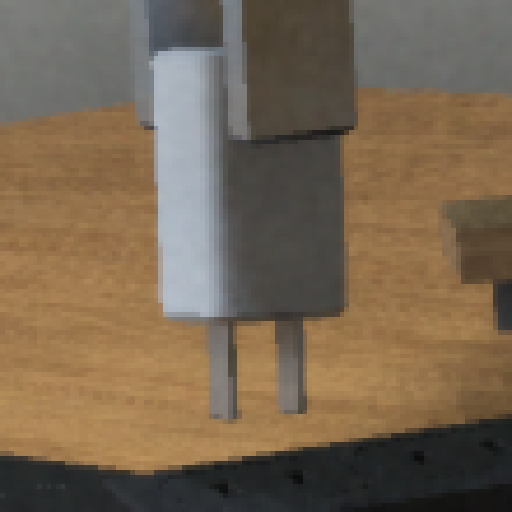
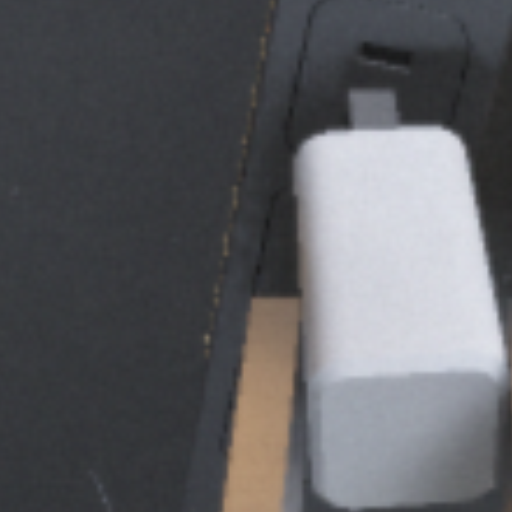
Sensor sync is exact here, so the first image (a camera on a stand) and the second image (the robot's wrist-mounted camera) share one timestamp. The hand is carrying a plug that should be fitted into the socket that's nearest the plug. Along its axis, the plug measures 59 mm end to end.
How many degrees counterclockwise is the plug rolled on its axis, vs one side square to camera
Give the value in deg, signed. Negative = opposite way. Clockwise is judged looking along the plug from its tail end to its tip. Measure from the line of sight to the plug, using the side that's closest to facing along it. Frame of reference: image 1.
31
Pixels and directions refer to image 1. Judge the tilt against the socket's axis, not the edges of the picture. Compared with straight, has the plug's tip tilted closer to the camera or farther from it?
Closer to the camera.
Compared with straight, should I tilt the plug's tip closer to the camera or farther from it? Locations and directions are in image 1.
Farther from the camera.
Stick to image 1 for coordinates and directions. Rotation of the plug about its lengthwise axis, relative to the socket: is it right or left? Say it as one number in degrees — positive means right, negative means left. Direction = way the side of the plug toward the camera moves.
13
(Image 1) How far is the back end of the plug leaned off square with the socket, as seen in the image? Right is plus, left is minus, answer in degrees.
2°
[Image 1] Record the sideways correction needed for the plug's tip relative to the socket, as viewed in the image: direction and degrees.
Right, 2°
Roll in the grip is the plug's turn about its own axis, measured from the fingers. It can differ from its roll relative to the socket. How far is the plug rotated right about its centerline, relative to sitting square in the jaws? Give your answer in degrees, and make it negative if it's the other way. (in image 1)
0
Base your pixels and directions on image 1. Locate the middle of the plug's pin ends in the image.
[258, 416]
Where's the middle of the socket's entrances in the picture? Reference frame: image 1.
[263, 483]
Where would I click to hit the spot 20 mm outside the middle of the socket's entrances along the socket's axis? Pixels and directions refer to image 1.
[255, 363]
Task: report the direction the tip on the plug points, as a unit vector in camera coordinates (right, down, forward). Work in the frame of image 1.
[0.04, 1.00, 0.07]
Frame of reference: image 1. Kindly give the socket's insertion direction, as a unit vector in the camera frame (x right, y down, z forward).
[0.06, 0.97, 0.25]
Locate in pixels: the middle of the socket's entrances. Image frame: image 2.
[376, 92]
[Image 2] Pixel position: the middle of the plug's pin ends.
[371, 129]
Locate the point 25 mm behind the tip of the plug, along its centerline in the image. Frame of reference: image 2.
[385, 242]
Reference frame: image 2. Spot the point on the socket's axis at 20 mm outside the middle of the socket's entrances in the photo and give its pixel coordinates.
[366, 161]
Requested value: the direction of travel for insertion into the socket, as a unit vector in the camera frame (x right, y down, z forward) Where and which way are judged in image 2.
[0.05, -0.56, 0.83]
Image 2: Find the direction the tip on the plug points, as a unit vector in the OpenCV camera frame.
[-0.09, -0.65, 0.76]
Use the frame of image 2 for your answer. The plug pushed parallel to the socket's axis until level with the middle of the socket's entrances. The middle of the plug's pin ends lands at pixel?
[376, 92]
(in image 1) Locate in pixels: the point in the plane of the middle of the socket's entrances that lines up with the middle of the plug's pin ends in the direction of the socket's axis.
[263, 483]
